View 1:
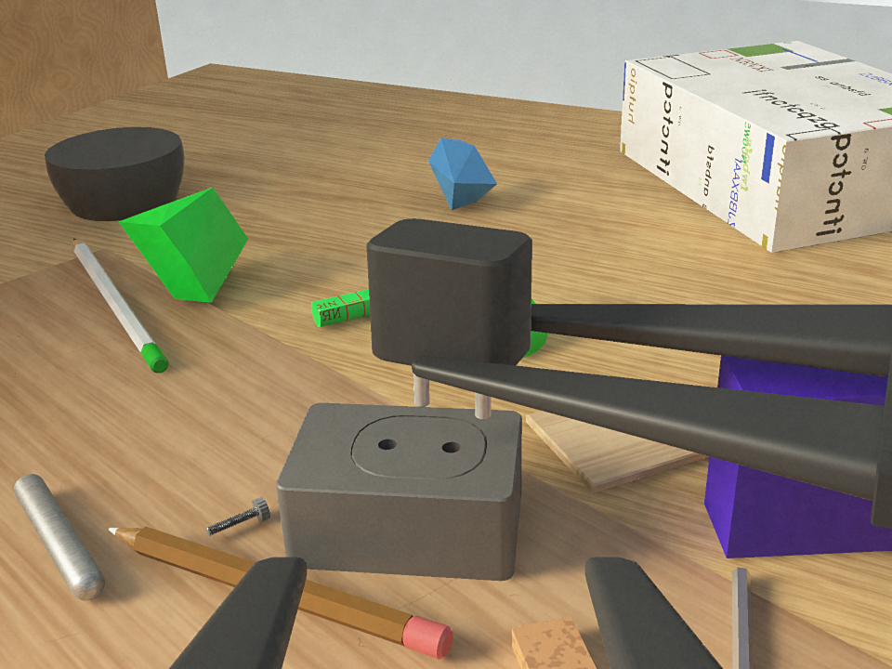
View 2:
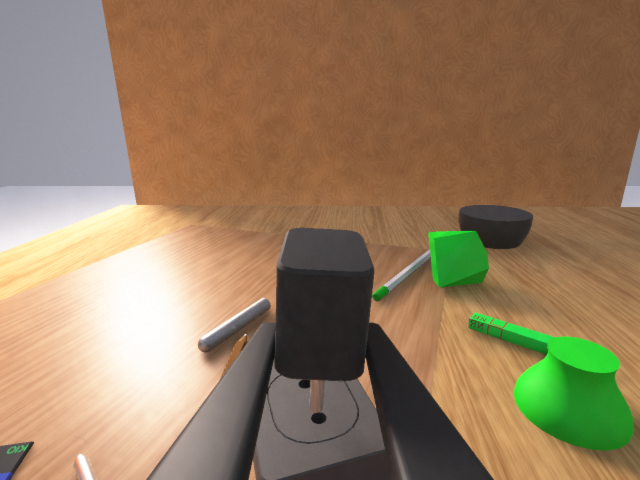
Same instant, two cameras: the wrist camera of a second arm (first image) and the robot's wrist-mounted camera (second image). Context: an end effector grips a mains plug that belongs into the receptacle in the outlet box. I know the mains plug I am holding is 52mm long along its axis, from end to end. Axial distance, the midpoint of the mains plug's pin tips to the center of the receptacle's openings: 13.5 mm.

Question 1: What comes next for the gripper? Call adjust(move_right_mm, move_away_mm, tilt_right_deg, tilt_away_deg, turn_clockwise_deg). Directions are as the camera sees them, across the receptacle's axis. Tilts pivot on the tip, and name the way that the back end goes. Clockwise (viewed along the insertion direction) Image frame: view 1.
adjust(-10.0, 2.5, -1, -4, -17)
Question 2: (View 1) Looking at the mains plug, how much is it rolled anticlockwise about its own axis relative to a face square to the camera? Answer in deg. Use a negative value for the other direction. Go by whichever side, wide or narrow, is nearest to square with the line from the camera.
-24
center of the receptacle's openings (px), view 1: (419, 445)
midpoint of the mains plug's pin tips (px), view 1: (452, 410)
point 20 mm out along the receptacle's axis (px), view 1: (416, 388)
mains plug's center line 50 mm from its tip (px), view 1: (449, 245)
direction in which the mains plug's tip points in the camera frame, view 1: [0.02, 0.91, 0.42]
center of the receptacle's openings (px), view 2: (311, 399)
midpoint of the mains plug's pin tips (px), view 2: (316, 389)
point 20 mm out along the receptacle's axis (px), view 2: (310, 355)
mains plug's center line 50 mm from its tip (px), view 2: (324, 252)
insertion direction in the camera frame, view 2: [0.01, 0.95, 0.31]
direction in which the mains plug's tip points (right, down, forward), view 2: [-0.06, 0.95, 0.30]
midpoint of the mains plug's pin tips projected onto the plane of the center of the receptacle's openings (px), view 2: (316, 420)
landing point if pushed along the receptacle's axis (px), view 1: (453, 449)
